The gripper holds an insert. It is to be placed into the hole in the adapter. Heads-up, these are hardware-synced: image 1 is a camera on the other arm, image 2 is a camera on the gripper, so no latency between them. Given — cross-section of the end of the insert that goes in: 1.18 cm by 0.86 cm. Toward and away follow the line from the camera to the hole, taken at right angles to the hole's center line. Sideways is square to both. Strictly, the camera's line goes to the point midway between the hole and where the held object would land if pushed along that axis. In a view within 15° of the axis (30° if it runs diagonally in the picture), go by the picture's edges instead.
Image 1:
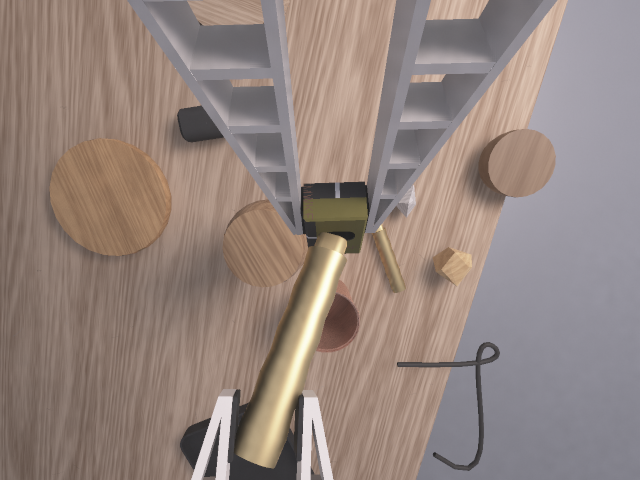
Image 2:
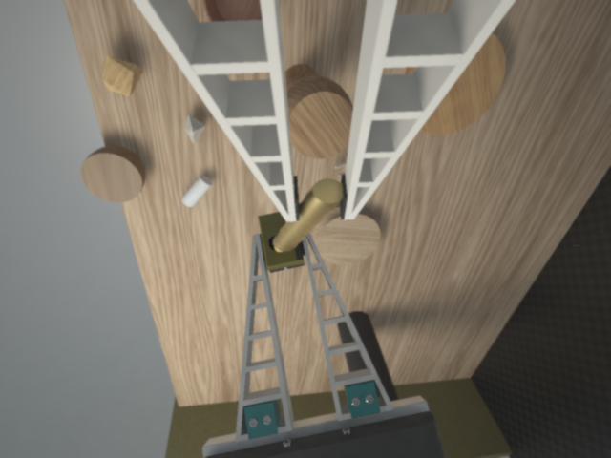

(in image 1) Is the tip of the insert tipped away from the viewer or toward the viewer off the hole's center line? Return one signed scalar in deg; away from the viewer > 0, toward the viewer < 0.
+2
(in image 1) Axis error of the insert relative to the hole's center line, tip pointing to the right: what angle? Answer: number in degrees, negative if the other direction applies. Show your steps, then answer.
Tip at [333, 238]
50 mm back along its center line: [286, 365]
If it were straight, that would be at [338, 374]
The difference has a component of 51.5 px to the left
At about 2.94 px/mm, that's 51.5 / 2.94 = 17.5 mm
Its back end leans asin(17.5 / 50) = 20° that way, so its tip points to the right
Answer: +20
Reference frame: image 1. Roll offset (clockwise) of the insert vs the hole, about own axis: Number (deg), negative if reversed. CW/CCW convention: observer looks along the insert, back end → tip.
-4
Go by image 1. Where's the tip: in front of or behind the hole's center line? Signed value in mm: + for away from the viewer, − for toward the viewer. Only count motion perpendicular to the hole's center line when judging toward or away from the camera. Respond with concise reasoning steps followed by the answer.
Image 1: tip at [333, 238], hole at [339, 236]
Image 2: tip at [282, 244], hole at [278, 242]
Let g be the gap along the axis, d the offset away from image 1's camera, and s the offset to the right in image 1
s ≈ -2.4 mm
In image 1 it looks 0.8 mm out along the axis: 0.91 g + 0.41 d = 0.8
In image 2 it looks -2.8 mm out along the axis: 0.28 g + 0.94 d + 0.2 s = -2.8
Solving: g = 2.3 mm, d = -3.2 mm
Answer: -3.2
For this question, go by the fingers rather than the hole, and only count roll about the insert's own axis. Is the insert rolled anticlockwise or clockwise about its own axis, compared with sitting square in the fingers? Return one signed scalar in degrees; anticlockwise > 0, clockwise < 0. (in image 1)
+14
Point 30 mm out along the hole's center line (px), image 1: [342, 310]
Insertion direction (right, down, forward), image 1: [-0.02, -0.92, 0.40]
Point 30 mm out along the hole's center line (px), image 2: [271, 228]
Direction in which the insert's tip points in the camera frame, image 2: [-0.30, 0.33, 0.89]
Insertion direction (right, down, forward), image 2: [0.05, 0.29, 0.96]
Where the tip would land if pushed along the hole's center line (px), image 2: [283, 245]
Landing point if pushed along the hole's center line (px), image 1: [333, 233]
